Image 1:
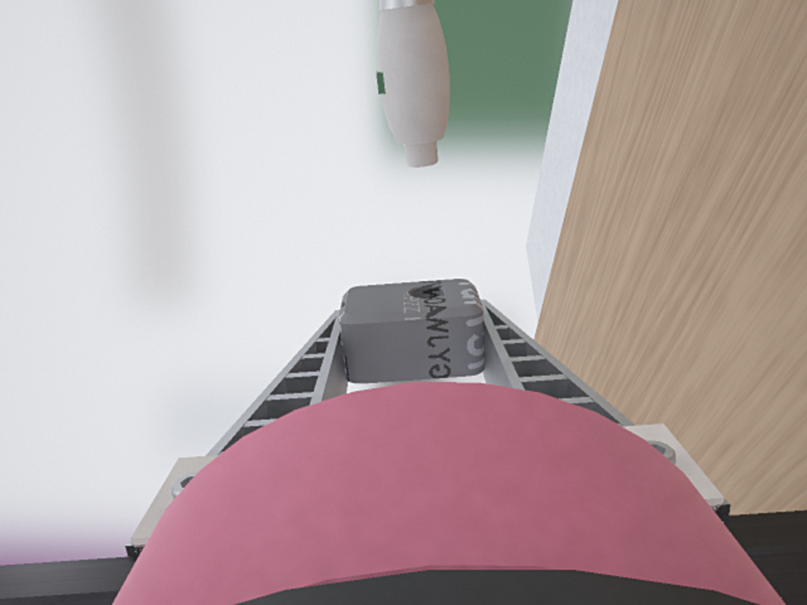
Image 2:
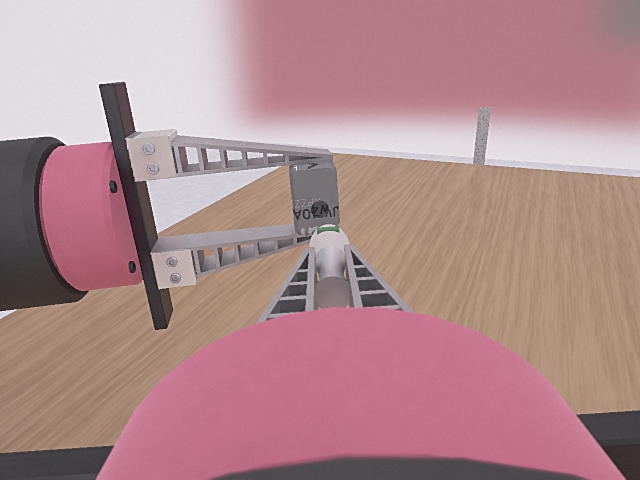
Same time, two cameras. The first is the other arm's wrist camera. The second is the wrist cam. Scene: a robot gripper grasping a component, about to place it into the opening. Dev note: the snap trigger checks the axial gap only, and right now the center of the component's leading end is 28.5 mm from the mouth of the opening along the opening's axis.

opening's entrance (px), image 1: [426, 291]
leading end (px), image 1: [422, 163]
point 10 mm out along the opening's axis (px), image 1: [424, 249]
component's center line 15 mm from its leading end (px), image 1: [415, 89]
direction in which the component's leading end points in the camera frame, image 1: [0.11, 0.90, 0.43]
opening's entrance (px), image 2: [319, 209]
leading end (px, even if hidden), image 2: [328, 233]
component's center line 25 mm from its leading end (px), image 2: [330, 256]
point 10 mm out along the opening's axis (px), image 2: [321, 216]
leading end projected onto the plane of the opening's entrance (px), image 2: [323, 211]
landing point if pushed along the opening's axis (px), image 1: [429, 289]
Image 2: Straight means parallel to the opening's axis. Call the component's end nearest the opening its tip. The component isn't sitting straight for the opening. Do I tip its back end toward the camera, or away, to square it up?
Away
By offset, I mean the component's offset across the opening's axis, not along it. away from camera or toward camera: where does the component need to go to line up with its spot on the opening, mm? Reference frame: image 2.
toward camera, 0.9 mm
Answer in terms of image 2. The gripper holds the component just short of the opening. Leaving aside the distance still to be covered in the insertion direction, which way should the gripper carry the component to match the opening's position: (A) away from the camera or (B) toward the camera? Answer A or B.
B
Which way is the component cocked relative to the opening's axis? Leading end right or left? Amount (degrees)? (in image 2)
2.8° right
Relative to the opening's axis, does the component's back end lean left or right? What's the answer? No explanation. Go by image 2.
left
